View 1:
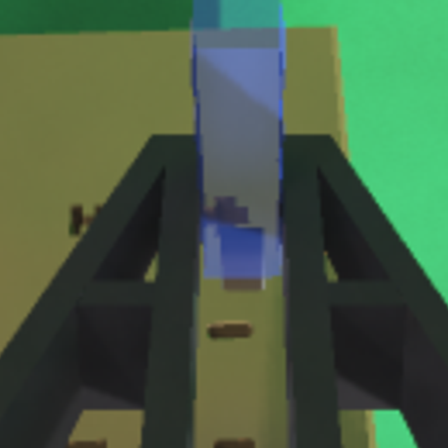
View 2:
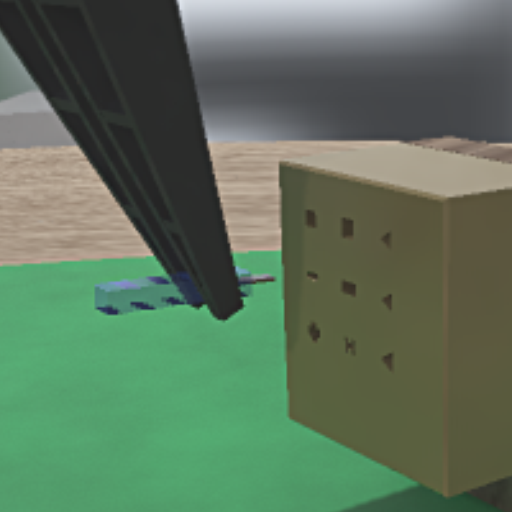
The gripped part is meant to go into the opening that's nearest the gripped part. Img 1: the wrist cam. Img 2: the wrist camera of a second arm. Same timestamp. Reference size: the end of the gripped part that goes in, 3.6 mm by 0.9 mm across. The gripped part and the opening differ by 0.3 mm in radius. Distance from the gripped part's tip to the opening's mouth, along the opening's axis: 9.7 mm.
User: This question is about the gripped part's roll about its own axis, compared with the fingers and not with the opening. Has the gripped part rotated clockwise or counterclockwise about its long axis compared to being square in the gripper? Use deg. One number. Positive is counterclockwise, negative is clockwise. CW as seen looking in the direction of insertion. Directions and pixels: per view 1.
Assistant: 0

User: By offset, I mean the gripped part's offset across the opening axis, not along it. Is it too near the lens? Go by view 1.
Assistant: Yes

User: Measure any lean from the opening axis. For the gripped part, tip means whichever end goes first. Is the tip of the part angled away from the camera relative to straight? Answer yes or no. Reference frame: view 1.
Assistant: yes

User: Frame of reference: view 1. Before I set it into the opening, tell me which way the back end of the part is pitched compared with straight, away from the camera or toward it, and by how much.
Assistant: Toward the camera by 4°

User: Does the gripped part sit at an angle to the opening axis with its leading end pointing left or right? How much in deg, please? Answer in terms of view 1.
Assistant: Right, 1°
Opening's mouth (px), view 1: x=229, y=330
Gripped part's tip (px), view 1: x=243, y=286
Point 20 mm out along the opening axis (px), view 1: x=228, y=210
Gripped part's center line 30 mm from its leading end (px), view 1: x=238, y=100
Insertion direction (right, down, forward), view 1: [0.00, 0.64, 0.77]
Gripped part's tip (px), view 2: x=271, y=277
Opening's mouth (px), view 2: x=312, y=276
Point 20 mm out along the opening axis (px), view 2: x=232, y=292
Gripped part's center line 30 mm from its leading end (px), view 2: x=145, y=293
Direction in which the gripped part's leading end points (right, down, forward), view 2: [0.74, -0.20, 0.64]
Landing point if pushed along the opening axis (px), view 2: x=309, y=269
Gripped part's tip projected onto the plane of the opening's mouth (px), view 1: x=242, y=341
